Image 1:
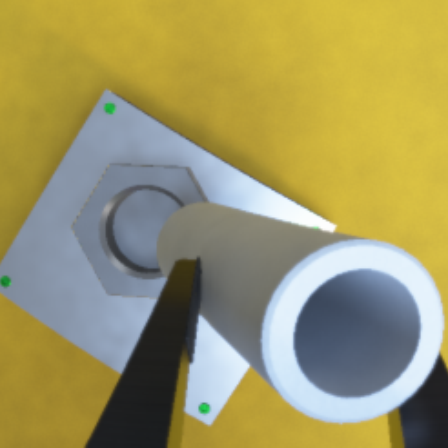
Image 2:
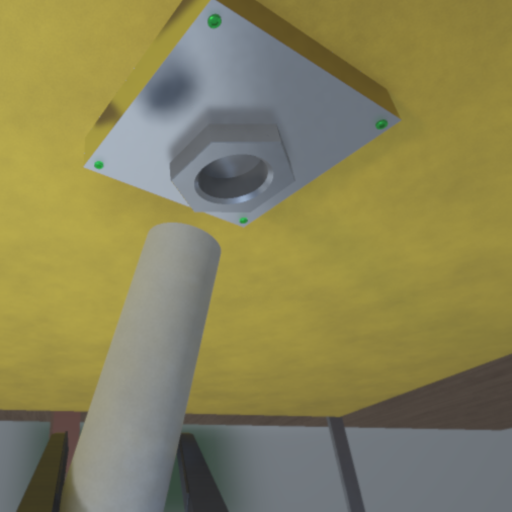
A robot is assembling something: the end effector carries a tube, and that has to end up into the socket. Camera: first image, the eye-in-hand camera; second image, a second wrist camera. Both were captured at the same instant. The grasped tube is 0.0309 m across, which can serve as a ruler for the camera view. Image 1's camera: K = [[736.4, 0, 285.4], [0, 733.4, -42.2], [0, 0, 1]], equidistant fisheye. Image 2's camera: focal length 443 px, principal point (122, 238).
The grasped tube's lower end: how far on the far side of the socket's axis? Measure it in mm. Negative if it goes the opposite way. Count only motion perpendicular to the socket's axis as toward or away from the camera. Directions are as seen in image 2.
-7

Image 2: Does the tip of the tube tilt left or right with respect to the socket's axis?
Right

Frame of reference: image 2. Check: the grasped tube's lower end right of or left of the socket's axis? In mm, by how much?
24 mm left
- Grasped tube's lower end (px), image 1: (205, 249)
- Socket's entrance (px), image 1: (146, 232)
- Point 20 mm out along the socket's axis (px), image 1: (135, 237)
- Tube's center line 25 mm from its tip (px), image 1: (222, 260)
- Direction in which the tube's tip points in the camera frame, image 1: [-0.30, 0.27, 0.92]
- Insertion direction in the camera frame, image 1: [0.00, 0.28, 0.96]
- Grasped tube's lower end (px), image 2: (183, 245)
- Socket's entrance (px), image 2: (233, 181)
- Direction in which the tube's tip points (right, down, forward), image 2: [0.30, -0.81, 0.51]
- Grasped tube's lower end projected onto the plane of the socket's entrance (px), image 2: (177, 178)
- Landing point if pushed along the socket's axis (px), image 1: (215, 238)

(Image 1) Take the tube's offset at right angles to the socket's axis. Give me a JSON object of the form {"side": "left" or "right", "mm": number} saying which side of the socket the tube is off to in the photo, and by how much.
{"side": "right", "mm": 26}

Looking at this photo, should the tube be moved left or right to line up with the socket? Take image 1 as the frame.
It should be moved left.
